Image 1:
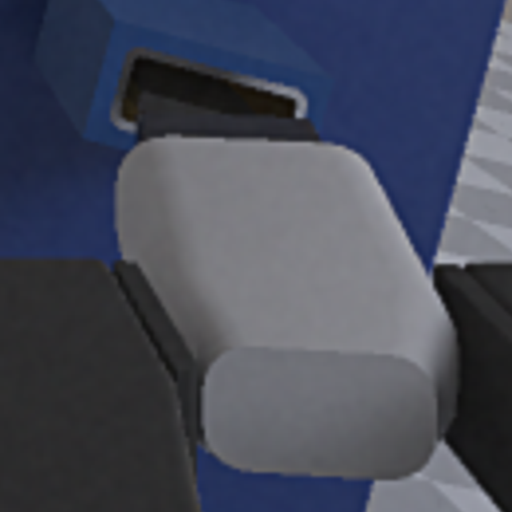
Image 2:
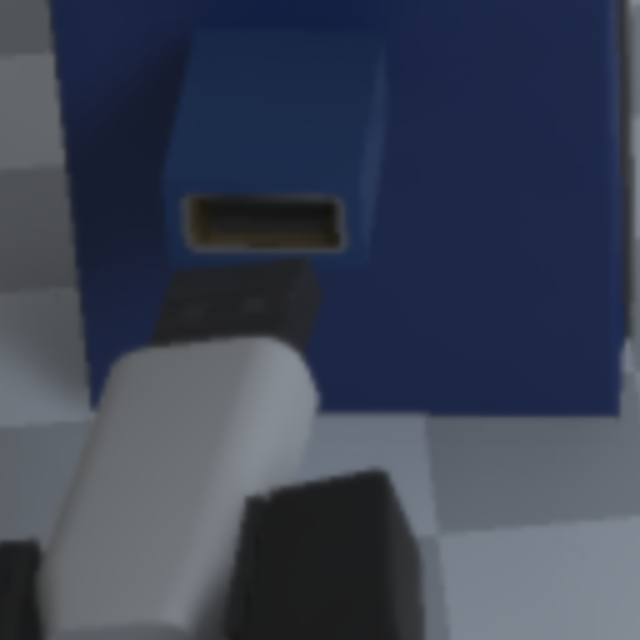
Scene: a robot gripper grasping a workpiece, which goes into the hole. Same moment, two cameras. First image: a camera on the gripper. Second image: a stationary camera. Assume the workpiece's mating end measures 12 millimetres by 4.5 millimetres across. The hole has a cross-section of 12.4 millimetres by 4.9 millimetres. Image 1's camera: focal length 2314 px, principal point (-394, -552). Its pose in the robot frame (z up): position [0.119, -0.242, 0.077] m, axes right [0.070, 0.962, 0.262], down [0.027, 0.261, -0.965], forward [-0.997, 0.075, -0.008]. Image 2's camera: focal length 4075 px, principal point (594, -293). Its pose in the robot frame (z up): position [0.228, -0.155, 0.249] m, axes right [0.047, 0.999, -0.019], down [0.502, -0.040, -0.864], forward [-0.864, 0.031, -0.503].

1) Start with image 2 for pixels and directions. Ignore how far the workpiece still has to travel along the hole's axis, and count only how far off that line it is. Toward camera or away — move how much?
0.8 mm toward the camera.
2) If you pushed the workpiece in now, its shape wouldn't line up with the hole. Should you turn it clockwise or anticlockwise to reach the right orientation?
Turn it clockwise.
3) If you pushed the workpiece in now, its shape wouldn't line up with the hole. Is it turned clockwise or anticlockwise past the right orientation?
It's turned anticlockwise past it.
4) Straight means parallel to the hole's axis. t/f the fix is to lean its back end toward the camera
true
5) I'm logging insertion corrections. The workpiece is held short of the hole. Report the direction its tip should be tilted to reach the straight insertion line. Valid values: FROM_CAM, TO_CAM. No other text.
FROM_CAM
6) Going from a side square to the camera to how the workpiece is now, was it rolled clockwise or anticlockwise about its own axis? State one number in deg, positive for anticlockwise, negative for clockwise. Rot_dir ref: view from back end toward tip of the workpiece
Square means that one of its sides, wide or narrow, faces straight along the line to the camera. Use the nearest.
33
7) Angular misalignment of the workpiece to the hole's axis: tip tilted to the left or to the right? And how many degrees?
Right, 5°
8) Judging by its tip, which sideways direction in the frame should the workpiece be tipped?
Left
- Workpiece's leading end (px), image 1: (223, 145)
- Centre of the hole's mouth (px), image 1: (208, 108)
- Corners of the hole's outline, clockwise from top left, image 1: (135, 54), (299, 99), (281, 163), (117, 118)
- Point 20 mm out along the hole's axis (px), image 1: (283, 198)
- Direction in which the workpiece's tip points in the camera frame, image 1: [0.14, -0.04, 0.99]
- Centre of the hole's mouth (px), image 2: (264, 223)
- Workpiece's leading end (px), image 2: (249, 281)
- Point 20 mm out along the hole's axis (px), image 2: (235, 376)
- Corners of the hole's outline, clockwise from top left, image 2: (188, 199), (336, 200), (339, 247), (192, 245)
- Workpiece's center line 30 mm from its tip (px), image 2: (161, 545)
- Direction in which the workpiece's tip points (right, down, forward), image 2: [0.15, -0.56, 0.81]
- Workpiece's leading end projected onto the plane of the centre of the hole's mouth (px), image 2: (258, 229)
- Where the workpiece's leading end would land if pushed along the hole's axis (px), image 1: (199, 116)
